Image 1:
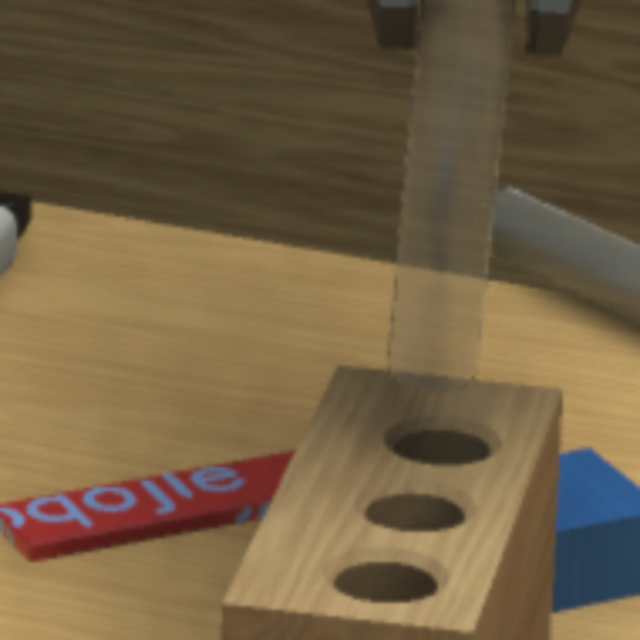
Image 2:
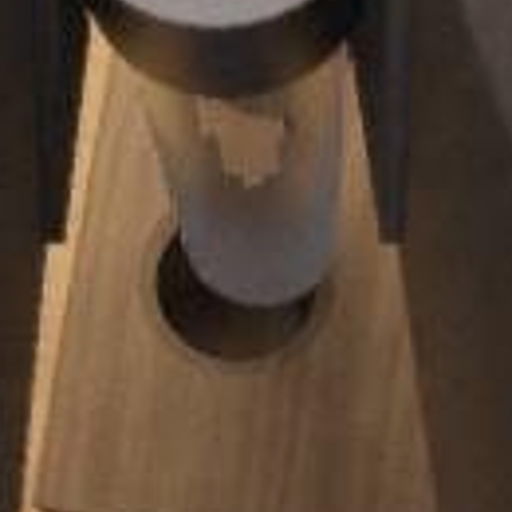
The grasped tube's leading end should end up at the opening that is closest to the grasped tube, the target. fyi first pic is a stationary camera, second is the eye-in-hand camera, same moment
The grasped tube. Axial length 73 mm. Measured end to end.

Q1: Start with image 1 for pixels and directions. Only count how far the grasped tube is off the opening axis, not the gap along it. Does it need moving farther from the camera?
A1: Yes.
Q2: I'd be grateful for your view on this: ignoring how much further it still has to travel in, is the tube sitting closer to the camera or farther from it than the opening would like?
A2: closer
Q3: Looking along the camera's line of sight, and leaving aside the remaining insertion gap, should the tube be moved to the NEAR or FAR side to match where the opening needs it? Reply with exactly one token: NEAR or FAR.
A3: FAR
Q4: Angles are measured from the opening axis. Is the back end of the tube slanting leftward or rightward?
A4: It slants rightward.
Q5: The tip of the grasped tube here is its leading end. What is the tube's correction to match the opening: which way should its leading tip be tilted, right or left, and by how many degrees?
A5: Right, 3 degrees
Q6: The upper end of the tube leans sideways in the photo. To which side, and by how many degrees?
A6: Right, 3°
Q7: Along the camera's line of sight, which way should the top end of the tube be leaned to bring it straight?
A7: Away from the camera
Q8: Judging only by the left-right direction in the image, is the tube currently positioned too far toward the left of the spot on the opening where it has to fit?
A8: Yes
